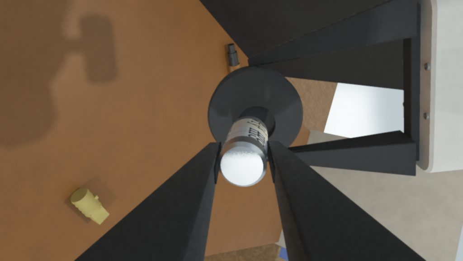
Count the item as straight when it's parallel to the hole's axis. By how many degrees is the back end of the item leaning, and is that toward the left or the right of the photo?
5°, toward the left.
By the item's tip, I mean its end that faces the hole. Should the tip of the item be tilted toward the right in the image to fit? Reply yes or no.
no
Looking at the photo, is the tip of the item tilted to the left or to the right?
To the right.
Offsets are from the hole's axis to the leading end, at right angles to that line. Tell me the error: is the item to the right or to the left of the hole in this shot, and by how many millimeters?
To the left, 6.1 millimeters
